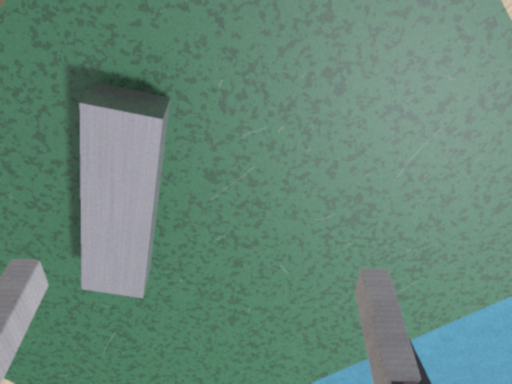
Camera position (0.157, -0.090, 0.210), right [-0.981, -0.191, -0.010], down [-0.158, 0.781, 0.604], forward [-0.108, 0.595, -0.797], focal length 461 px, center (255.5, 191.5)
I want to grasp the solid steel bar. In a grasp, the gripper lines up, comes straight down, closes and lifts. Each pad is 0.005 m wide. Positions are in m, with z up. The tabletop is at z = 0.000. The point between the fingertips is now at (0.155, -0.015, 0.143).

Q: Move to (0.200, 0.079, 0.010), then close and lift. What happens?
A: It's held firmly, and lifts cleanly.
